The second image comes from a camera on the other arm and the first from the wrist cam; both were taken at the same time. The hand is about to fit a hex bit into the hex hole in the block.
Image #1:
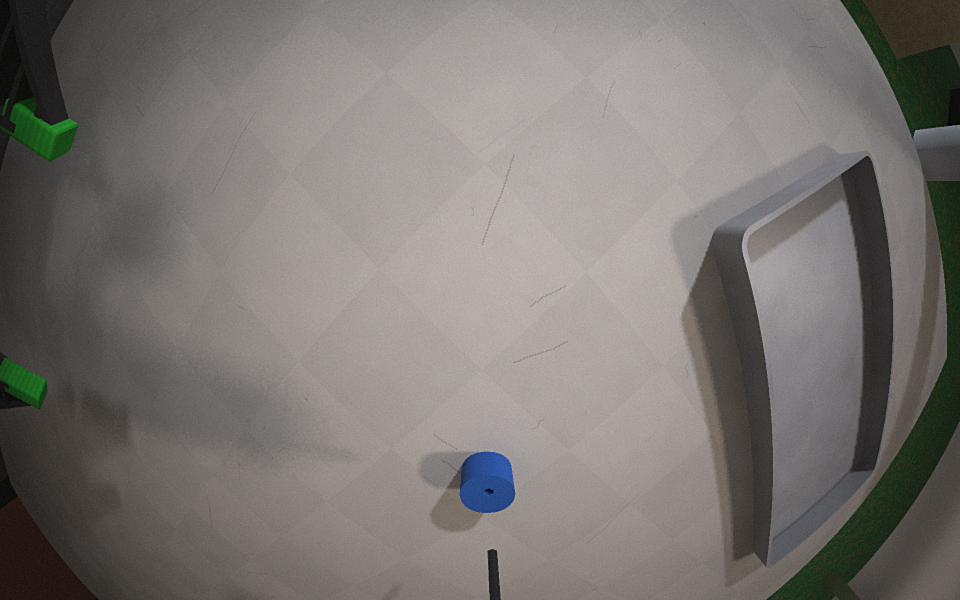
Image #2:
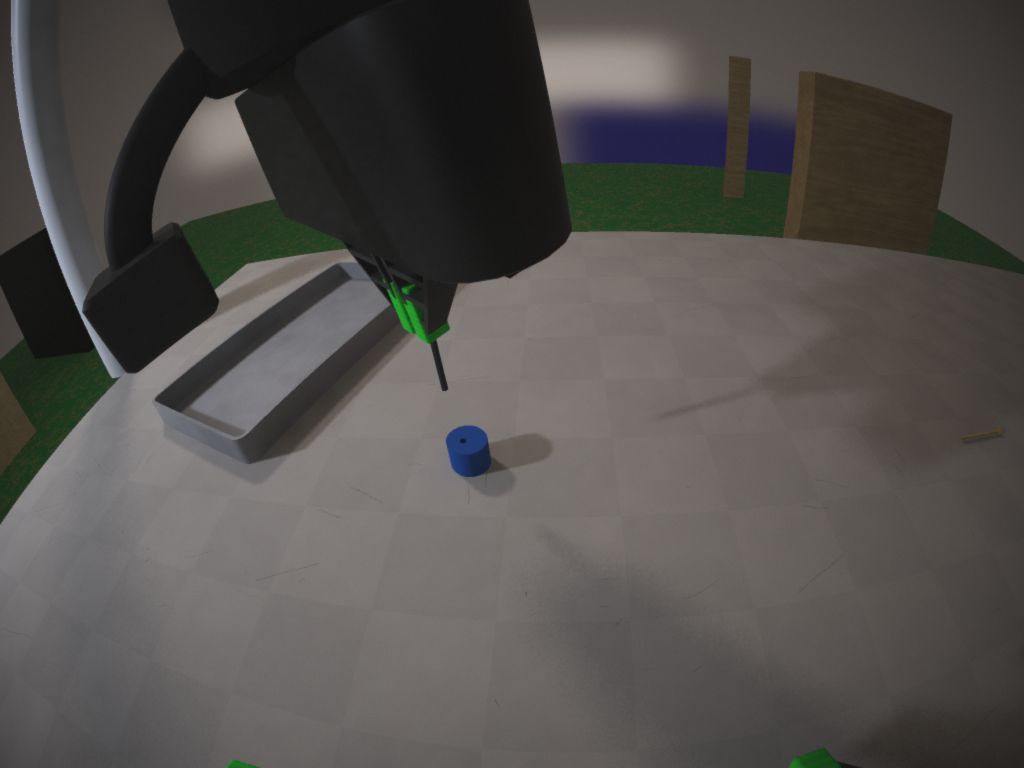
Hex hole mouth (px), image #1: (488,492)
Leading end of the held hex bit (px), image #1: (492,551)
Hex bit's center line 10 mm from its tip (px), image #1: (493,577)
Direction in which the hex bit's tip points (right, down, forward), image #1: [-0.01, -0.14, 0.99]
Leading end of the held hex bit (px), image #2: (445,389)
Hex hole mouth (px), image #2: (463,440)
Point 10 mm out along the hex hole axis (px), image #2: (460,424)
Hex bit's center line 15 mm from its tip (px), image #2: (437,360)
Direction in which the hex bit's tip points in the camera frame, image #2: [0.11, 0.78, 0.61]
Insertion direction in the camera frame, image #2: [0.08, 0.80, 0.60]
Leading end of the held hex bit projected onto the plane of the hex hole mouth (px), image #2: (456,444)
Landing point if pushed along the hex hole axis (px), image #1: (489,484)
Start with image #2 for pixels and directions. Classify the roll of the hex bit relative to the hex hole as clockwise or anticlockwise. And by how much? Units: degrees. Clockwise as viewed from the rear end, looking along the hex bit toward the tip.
Unclear from this view: somewhere between 22 deg clockwise and 13 deg anticlockwise. I'd look again from closer, or from another side.
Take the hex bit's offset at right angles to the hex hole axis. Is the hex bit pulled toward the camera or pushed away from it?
pulled
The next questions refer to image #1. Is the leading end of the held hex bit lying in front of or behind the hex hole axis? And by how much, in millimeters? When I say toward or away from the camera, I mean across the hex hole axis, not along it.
In front, 4 mm
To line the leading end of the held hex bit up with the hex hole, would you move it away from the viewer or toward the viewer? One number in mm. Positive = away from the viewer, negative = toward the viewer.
4
